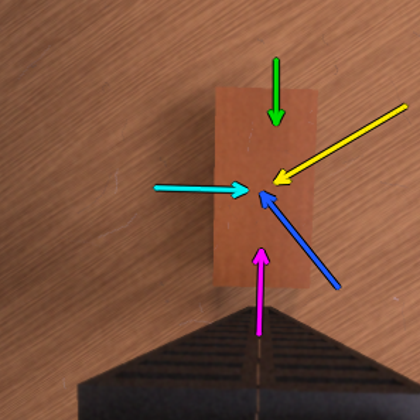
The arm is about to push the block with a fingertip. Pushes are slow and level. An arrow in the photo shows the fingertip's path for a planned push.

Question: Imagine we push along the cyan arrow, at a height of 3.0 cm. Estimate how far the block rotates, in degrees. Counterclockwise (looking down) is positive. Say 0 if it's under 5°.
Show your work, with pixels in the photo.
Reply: The push goes from (156, 187) to (245, 190).
In the photo, it goes mostly right.
The center of mass is at (264, 191).
The push's line passes through the center of mass.
Pushing right, through the center of mass, slides it with almost no turn.
Answer: 0
